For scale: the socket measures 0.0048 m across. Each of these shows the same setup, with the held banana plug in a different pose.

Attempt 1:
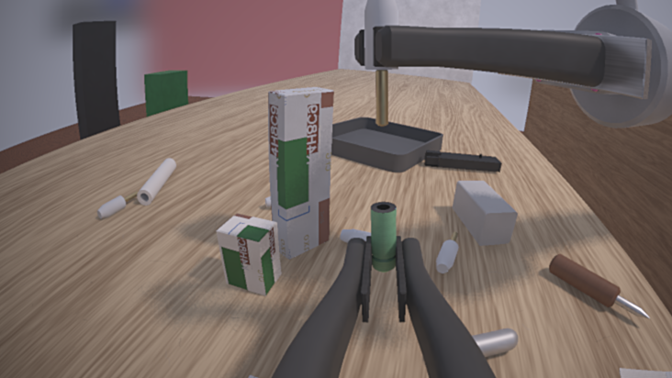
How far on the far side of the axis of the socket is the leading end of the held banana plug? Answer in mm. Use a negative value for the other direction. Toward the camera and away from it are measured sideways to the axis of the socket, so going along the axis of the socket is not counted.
0
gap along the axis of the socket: 29 mm

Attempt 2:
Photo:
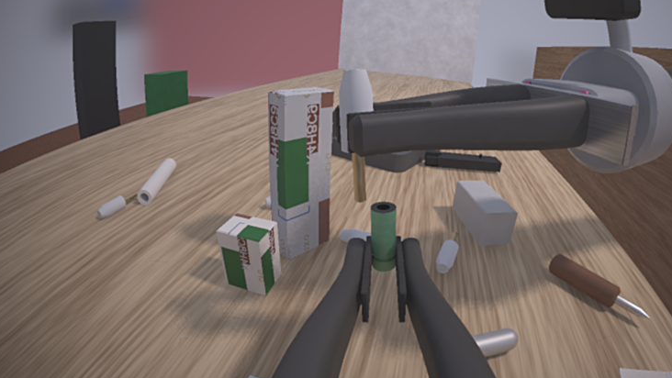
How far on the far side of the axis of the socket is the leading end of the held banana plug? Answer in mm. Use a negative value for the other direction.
-3
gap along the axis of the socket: 4 mm

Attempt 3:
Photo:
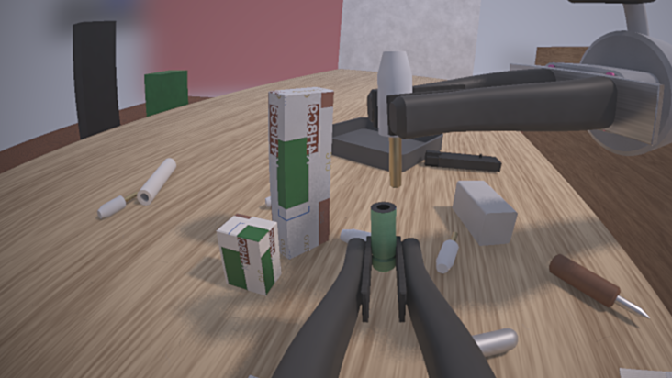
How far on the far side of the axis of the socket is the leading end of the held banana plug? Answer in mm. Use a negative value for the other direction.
-4
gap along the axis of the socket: 9 mm

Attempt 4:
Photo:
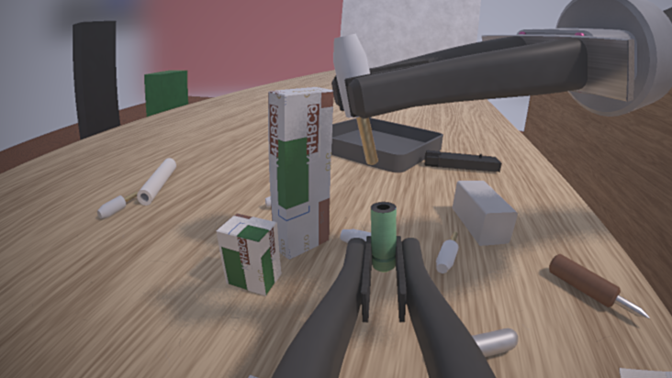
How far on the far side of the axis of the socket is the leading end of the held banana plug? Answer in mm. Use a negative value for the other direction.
3
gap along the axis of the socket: 15 mm

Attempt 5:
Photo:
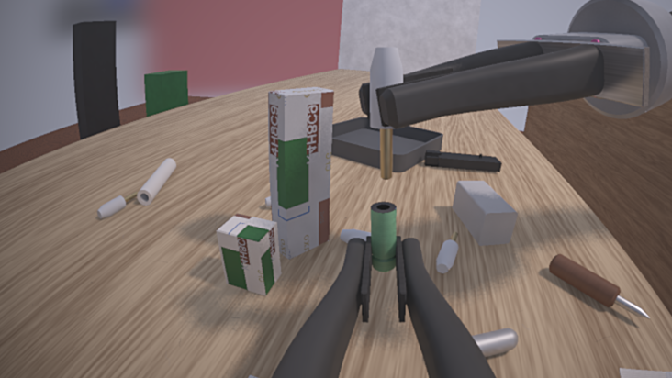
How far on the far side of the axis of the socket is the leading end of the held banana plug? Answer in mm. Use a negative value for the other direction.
0
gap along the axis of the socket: 11 mm

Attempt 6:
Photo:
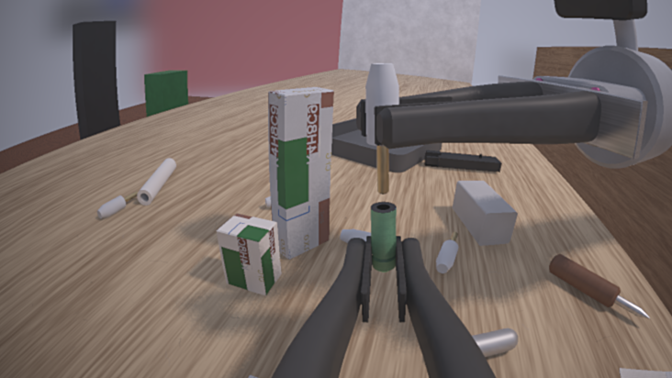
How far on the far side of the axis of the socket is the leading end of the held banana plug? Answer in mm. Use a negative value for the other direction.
0
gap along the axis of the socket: 6 mm

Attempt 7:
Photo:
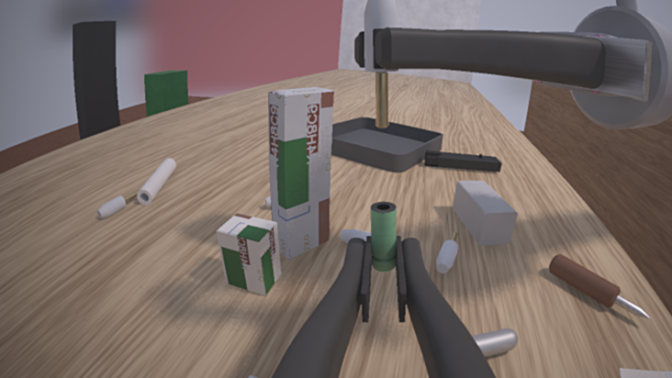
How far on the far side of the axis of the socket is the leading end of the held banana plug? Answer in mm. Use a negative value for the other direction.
0
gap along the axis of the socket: 28 mm

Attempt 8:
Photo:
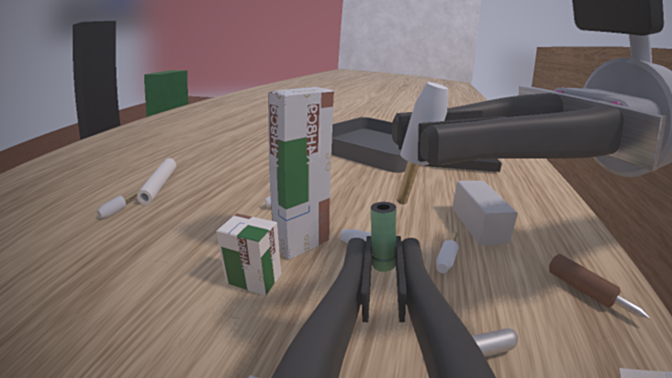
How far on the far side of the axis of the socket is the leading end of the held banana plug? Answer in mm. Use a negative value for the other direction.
3
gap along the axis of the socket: 1 mm
